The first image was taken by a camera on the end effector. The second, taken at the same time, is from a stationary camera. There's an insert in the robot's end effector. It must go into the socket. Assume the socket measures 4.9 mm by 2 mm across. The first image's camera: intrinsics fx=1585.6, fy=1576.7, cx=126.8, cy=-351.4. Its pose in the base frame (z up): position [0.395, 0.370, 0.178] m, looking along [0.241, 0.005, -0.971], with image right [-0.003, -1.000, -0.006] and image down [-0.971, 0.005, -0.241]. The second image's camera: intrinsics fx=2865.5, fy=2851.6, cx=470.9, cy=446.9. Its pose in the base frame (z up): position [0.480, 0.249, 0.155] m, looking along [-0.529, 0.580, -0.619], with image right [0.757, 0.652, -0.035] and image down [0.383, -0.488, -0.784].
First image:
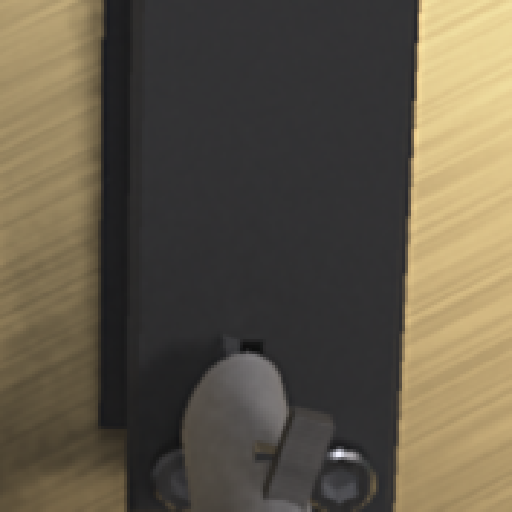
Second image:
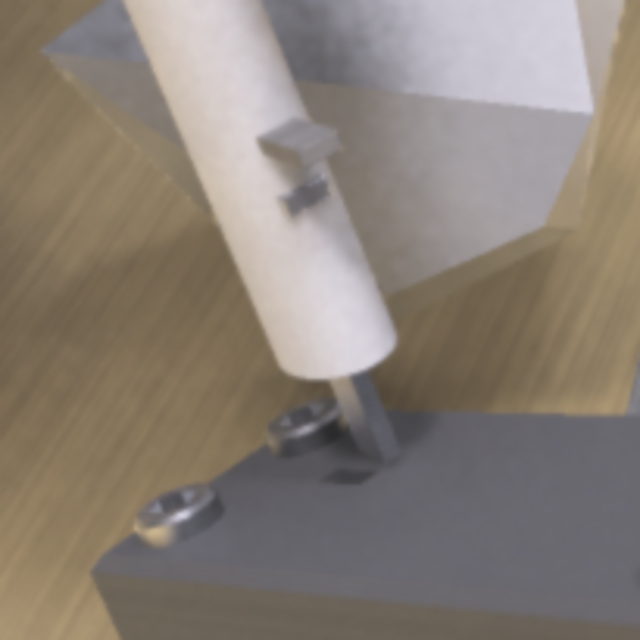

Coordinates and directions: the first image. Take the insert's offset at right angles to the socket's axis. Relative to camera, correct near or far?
Far

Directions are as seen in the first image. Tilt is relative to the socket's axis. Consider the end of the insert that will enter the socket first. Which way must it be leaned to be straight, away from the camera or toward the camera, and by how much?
Toward the camera, 3°

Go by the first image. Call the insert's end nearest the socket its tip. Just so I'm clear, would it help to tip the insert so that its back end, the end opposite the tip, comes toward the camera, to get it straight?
No

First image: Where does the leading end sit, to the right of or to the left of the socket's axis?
left

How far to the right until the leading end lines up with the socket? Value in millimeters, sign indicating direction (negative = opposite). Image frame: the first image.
2

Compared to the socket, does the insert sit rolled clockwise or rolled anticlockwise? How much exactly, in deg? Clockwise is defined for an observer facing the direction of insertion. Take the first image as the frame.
clockwise, 17°

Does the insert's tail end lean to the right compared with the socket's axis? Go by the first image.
yes
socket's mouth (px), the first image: (251, 366)
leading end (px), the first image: (222, 358)
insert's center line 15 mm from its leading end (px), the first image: (242, 468)
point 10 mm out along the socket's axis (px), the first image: (259, 444)
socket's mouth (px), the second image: (348, 477)
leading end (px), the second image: (380, 452)
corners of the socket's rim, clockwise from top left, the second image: (316, 483), (336, 469), (379, 471), (360, 485)
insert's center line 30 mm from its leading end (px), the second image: (222, 74)
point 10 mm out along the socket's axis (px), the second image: (296, 352)
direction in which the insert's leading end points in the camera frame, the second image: [0.34, 0.85, 0.41]
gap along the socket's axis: 1 mm
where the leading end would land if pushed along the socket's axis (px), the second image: (383, 459)
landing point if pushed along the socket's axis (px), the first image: (222, 353)
